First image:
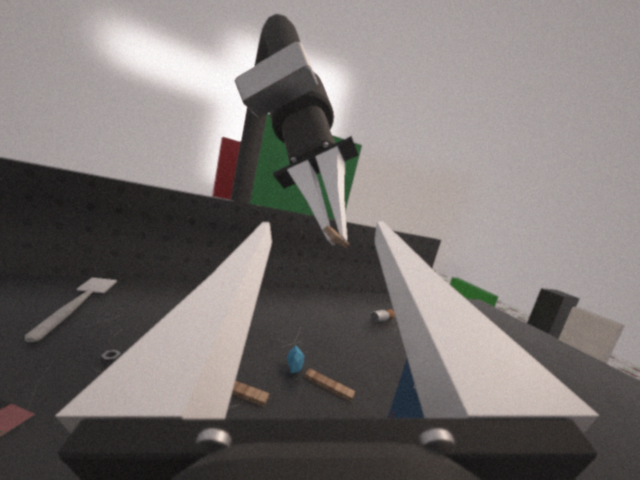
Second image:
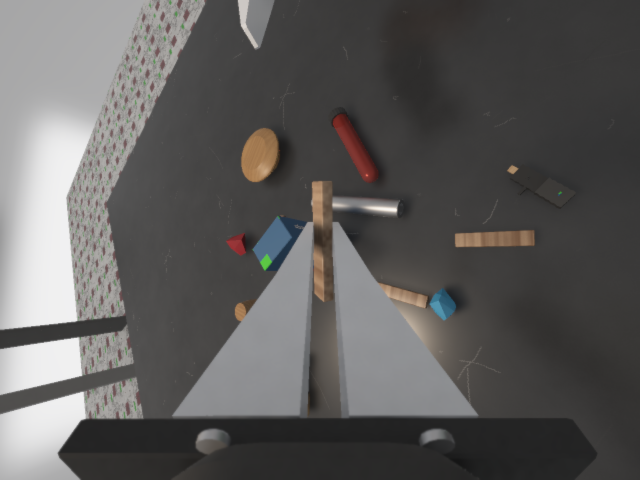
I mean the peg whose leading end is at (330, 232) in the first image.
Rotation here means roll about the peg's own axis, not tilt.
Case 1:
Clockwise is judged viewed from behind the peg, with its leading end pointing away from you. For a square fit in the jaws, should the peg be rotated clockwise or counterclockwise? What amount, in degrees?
counterclockwise, 23°
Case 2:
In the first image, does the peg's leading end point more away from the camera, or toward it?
toward
